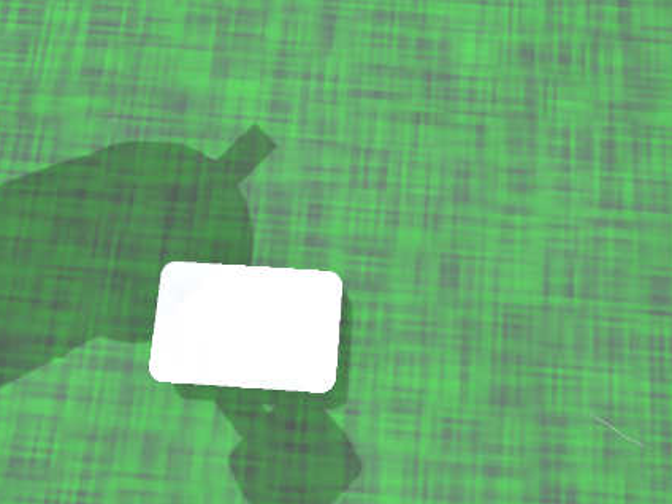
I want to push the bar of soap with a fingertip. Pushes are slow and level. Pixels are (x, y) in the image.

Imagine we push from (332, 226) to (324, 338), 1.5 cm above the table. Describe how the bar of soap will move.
It slides, and turns clockwise by about 35° (seen from above).
